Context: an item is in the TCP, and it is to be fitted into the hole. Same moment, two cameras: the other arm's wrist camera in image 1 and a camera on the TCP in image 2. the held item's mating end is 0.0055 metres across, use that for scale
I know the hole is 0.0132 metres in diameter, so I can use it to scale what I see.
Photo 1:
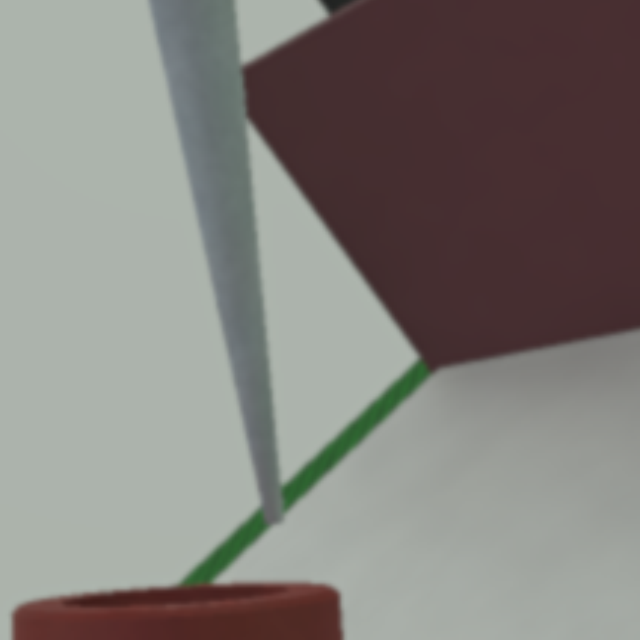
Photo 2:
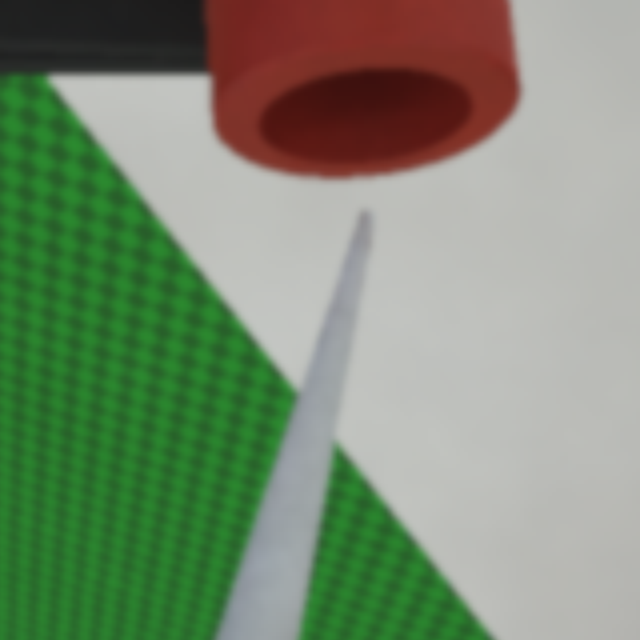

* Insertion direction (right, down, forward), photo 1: [0.06, 0.97, -0.24]
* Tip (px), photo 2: [368, 213]
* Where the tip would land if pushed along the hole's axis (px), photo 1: [279, 591]
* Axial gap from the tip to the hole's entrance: 3.8 mm
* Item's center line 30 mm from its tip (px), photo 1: [193, 8]
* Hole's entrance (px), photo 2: [364, 119]
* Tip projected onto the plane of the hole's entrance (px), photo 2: [364, 160]

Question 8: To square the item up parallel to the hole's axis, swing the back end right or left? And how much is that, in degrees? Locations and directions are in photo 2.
Right, 18 deg
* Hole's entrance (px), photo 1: [175, 595]
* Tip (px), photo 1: [274, 521]

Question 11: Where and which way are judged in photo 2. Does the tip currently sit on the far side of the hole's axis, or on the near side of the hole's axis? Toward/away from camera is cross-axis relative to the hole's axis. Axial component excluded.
Far side

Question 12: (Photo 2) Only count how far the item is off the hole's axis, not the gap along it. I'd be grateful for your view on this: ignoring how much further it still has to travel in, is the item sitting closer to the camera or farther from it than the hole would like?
farther
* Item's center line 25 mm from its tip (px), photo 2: [271, 585]
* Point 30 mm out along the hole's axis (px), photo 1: [148, 84]
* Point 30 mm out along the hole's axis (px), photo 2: [406, 613]
